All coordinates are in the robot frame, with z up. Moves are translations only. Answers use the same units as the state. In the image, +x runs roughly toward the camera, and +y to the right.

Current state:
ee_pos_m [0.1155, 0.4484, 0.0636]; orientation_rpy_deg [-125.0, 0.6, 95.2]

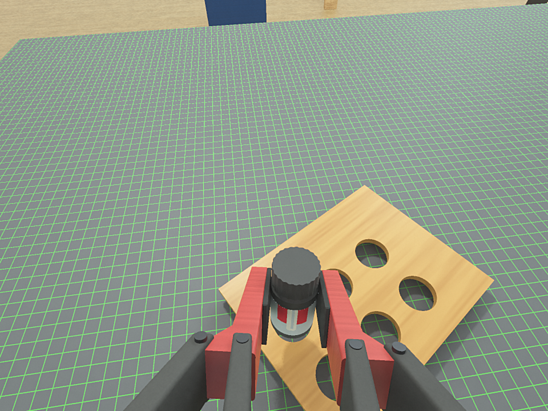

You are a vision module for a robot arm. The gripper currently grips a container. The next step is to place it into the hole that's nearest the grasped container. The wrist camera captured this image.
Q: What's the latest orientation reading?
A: [-125.0, 0.6, 95.2]

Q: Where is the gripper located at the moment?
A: [0.1155, 0.4484, 0.0636]
